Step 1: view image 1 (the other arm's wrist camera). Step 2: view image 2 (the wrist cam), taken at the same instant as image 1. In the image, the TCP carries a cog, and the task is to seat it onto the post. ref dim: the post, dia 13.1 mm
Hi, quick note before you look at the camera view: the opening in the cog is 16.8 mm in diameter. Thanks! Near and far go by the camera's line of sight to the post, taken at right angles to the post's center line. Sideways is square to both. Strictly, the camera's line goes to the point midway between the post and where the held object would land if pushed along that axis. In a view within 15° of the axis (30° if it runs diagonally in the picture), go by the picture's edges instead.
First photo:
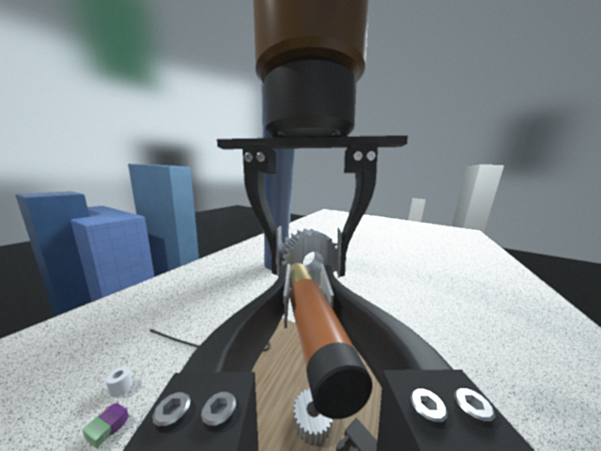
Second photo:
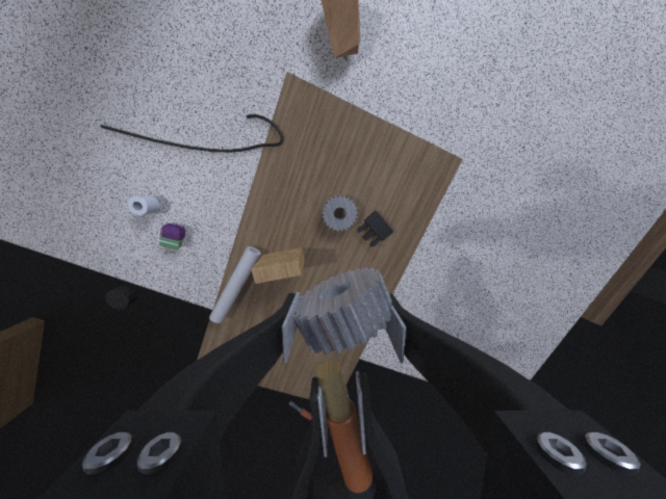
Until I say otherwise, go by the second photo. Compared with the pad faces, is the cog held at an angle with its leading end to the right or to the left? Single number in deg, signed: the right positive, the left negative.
+23
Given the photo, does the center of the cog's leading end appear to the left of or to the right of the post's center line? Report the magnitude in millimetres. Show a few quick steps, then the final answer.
Leading end at (348, 320), post at (328, 369)
Gap along the axis ≈ 22.4 mm
Pushed straight on, it lands at (358, 358)
Its miss has a component of 32.1 px to the right
Scale that way ≈ 1.94 px/mm
Offset = 32.1 / 1.94 = 16.5 mm
Final answer: Right, 16.5 mm
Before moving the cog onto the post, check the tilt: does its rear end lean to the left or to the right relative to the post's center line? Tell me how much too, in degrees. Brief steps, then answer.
Leading end at (348, 320)
10 mm back along its center line: (341, 303)
If it were straight, that would be at (344, 302)
The difference has a component of 3.3 px to the left
At about 2.01 px/mm, that's 3.3 / 2.01 = 1.6 mm
Its rear end leans asin(1.6 / 10) = 9° that way, so its leading end points to the right
Final answer: Left, 9°
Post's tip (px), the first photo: (296, 272)
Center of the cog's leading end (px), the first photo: (313, 262)
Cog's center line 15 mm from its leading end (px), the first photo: (306, 256)
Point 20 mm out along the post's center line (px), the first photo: (292, 261)
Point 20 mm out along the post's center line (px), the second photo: (318, 334)
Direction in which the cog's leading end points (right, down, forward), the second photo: [0.40, 0.90, 0.18]
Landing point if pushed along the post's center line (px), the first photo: (321, 274)
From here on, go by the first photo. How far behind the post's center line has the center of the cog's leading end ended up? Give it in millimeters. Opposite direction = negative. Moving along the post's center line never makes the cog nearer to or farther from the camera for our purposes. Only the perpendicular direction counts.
+9.6
